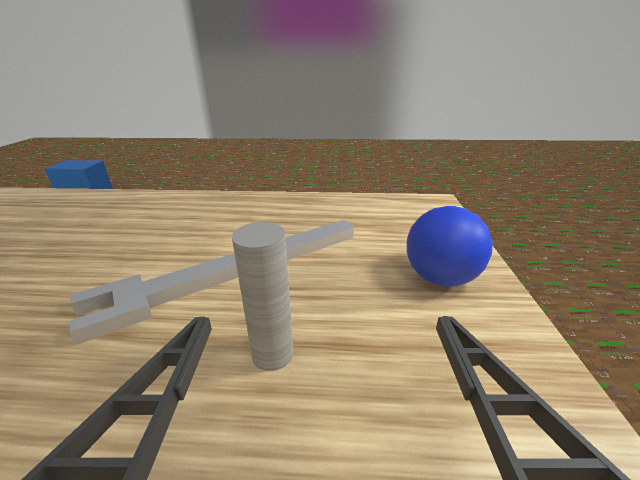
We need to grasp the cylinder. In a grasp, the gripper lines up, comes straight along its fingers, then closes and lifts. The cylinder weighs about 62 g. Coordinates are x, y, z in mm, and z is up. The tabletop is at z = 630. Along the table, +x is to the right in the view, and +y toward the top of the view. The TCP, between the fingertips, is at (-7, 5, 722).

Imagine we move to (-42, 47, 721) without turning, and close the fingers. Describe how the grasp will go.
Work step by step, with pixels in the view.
Open fingertips: (167, 265) and (344, 264)
Their height above the table: 91 mm
Way in: clear.
Between the pads: nothing. They close 6 mm short of it.
Answer: The fingers miss it, and close on air.

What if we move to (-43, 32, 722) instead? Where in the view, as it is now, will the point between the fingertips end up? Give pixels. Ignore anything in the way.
(248, 282)

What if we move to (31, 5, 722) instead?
(415, 321)
